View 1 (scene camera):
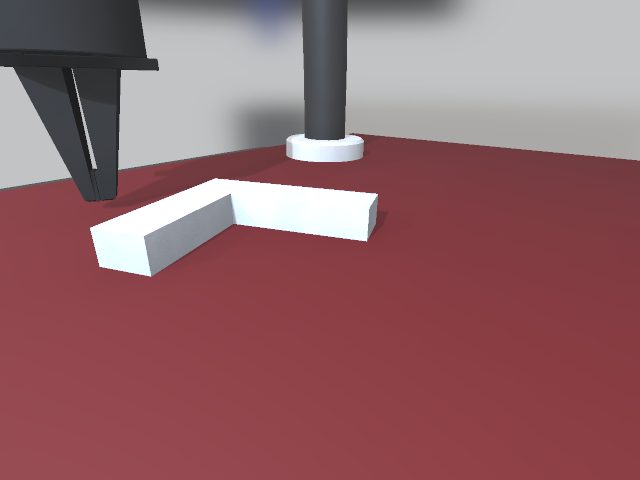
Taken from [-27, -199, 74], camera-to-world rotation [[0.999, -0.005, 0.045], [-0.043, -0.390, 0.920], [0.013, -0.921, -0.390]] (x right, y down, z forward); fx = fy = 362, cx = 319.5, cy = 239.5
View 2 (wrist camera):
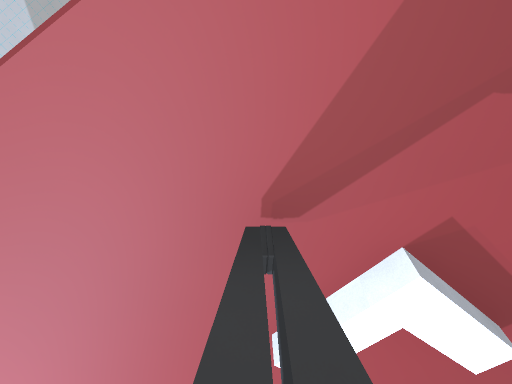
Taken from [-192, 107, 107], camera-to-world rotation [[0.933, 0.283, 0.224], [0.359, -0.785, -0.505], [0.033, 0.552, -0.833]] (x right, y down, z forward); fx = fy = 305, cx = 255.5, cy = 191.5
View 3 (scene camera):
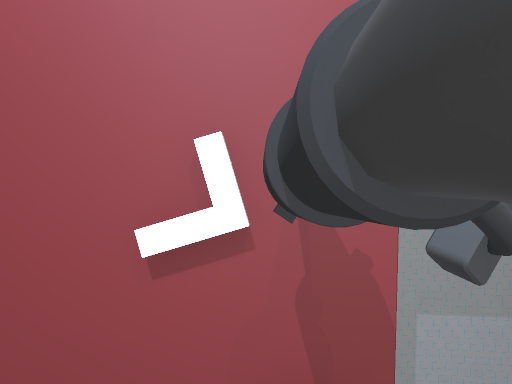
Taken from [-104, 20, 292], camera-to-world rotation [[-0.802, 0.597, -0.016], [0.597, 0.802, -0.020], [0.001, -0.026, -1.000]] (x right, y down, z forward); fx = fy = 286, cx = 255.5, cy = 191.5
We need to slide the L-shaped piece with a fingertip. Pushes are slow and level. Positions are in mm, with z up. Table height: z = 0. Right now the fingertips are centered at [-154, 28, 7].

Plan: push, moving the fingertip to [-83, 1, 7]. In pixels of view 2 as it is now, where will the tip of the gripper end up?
[368, 303]

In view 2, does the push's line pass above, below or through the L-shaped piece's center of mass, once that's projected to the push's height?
Through it

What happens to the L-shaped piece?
It slides along with almost no turn.
